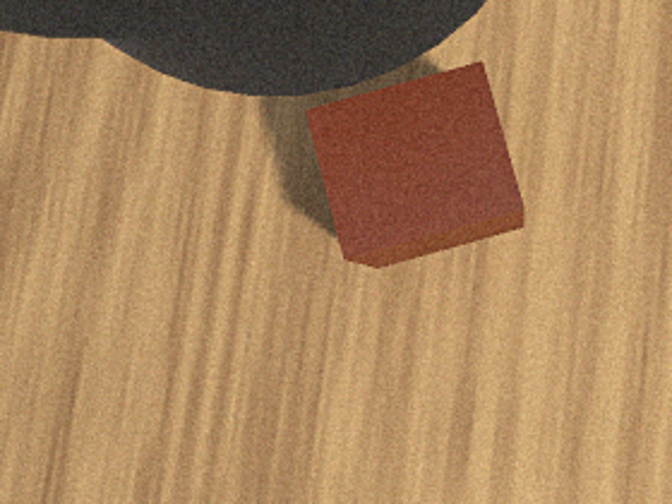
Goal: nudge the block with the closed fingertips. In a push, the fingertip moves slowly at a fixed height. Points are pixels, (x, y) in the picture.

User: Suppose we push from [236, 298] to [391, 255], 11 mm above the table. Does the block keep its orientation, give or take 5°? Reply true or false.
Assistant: false
